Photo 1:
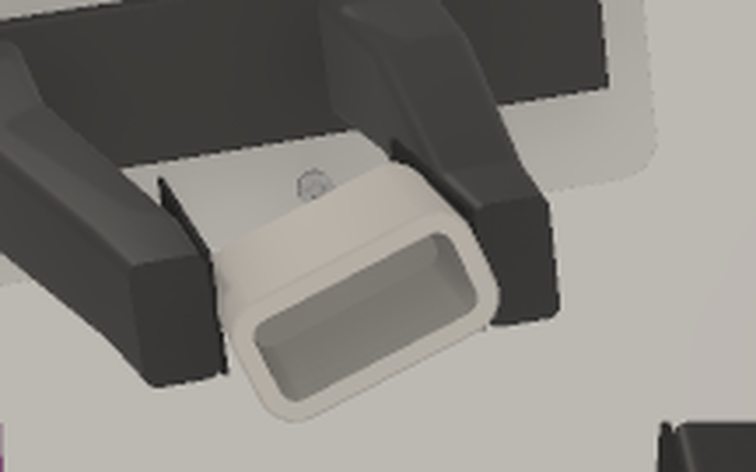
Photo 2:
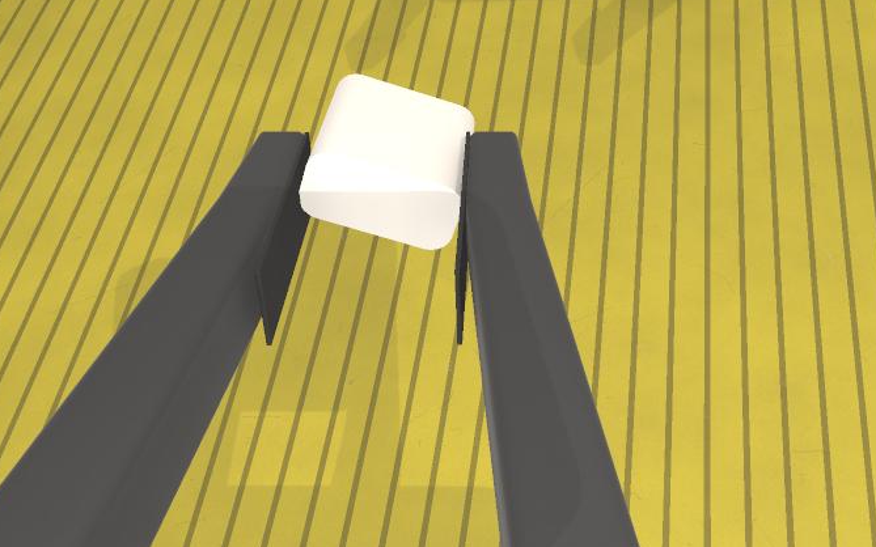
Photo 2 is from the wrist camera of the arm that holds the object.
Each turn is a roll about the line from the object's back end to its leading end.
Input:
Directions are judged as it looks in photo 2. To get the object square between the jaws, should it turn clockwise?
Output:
no

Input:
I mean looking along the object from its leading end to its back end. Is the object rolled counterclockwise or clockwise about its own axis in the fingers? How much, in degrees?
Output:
19 degrees counterclockwise

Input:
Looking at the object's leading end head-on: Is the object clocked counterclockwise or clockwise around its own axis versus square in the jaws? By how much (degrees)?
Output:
19 degrees counterclockwise

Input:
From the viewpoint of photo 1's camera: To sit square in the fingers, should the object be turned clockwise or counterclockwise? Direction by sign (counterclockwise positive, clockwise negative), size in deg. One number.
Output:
-19
